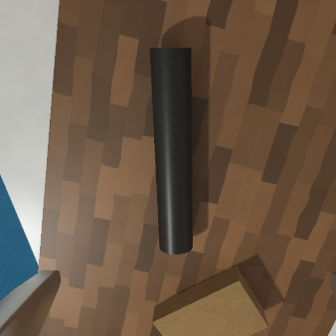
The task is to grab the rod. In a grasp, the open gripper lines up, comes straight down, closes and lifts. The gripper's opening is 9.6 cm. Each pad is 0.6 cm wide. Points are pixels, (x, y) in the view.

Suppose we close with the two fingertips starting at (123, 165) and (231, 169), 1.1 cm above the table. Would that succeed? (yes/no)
yes
